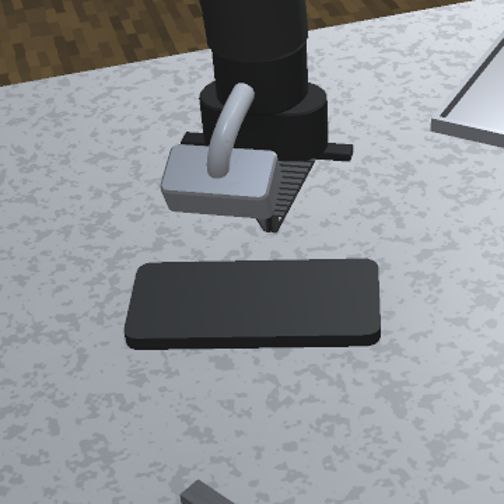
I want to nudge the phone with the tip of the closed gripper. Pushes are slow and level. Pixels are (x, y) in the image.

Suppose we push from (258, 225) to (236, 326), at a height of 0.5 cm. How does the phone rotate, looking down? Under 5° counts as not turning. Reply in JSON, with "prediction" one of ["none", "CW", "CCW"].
{"prediction": "CCW"}
